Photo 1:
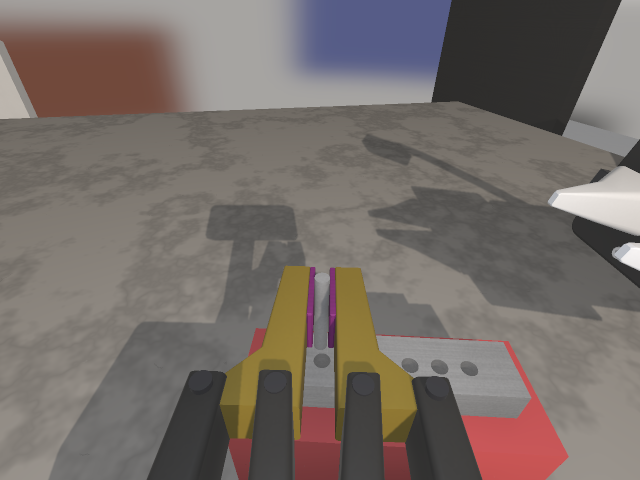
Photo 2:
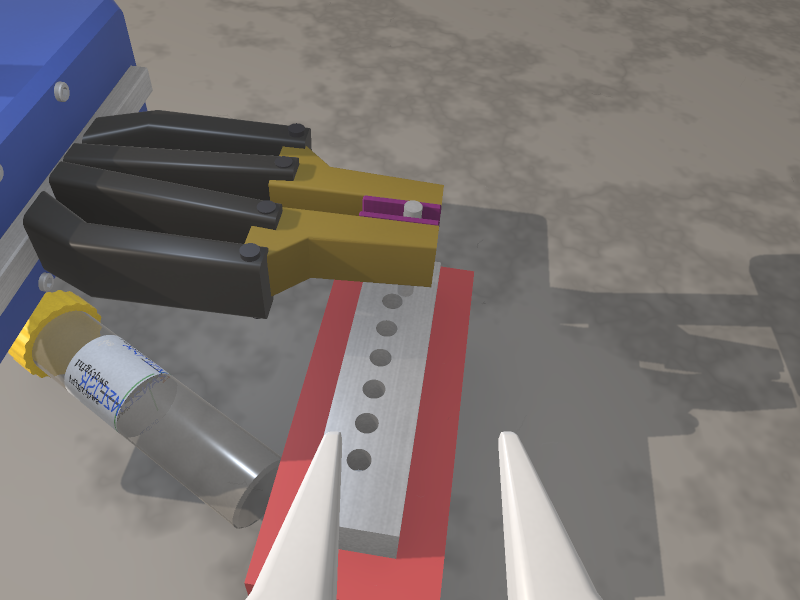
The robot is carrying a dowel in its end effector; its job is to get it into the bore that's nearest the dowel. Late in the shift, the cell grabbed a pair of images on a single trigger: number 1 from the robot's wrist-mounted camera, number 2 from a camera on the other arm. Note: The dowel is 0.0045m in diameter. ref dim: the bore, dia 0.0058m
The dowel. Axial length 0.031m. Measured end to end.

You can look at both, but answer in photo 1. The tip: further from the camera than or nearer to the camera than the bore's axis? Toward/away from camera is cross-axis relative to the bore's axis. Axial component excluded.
further
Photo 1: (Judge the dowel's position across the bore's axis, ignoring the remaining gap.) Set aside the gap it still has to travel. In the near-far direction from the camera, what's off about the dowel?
It's too far from the camera.
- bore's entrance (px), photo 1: x=321, y=360
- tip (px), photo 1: x=320, y=344
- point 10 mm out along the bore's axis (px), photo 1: x=322, y=341
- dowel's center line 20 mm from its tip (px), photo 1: x=321, y=303
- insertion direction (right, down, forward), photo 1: [-0.03, 0.83, 0.56]
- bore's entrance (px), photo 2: x=392, y=301
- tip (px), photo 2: x=405, y=290
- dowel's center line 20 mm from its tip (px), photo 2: x=410, y=238
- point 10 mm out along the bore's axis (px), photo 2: x=394, y=276
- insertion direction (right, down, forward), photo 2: [-0.06, 0.67, 0.74]
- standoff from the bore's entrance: 4.3 mm
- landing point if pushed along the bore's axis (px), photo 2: x=404, y=300
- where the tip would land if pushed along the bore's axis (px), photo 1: x=320, y=352
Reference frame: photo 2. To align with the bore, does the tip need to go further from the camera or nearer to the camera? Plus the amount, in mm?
0.5 mm nearer
